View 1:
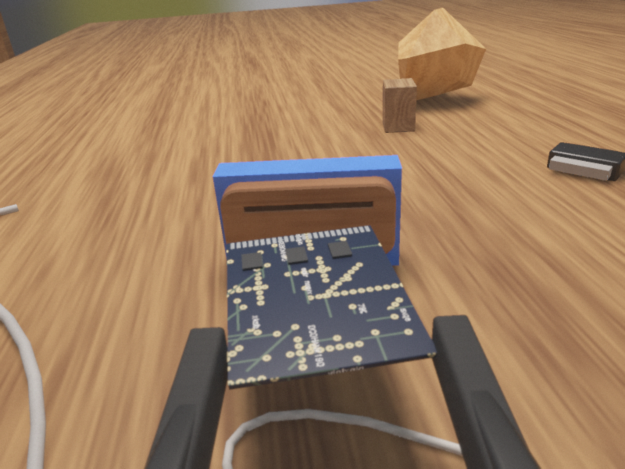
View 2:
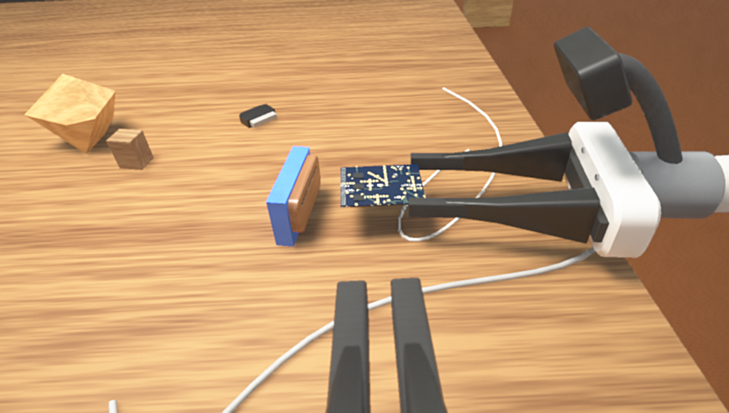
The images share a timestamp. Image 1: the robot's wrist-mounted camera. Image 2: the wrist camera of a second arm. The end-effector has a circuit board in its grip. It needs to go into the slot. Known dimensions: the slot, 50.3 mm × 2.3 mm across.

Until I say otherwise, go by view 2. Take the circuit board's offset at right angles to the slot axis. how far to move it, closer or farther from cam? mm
farther, 2.6 mm

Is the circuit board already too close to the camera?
Yes

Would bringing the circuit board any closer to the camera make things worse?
Yes

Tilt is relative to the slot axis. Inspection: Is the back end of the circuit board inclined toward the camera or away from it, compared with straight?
The back end is inclined 8.4° away from the camera.

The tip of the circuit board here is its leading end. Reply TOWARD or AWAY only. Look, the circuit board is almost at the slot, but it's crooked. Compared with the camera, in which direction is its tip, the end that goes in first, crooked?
TOWARD

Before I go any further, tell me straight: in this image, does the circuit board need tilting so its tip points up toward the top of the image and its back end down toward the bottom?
Yes

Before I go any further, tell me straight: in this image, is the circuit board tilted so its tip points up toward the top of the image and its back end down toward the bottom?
No
